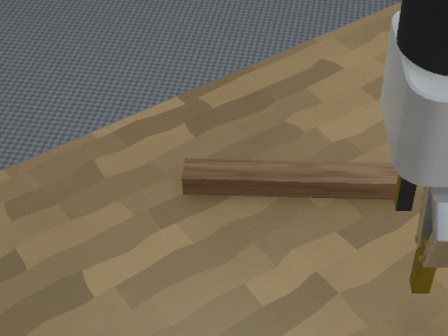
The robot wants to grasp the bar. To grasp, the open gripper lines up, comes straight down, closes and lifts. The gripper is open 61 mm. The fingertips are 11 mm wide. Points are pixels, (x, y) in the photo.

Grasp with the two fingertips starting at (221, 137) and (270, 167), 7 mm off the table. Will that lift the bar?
No.
